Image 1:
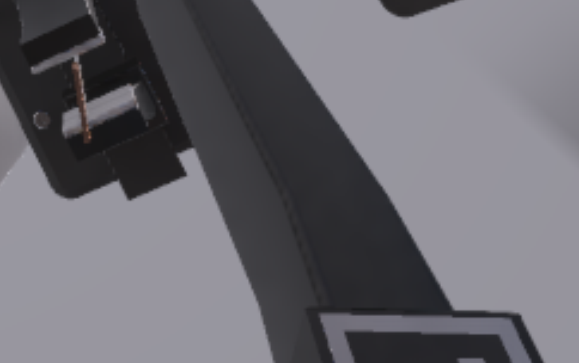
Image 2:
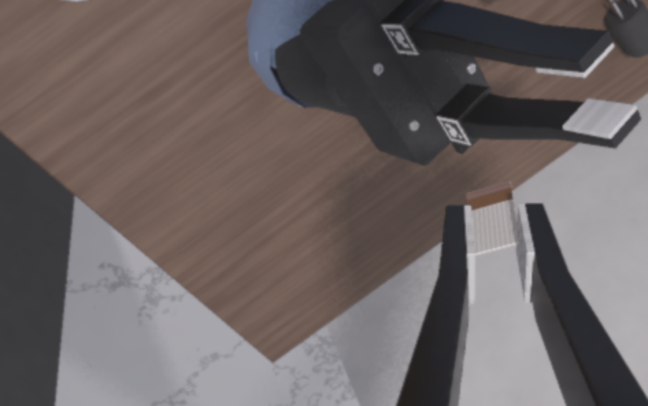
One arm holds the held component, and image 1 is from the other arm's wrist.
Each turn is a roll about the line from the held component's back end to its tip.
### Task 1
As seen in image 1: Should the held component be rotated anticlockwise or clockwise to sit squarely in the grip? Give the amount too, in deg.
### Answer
18° anticlockwise
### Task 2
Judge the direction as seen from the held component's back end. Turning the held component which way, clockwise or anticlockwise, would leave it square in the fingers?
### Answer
Clockwise
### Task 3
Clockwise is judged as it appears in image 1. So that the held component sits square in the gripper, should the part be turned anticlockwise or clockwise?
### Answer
Anticlockwise
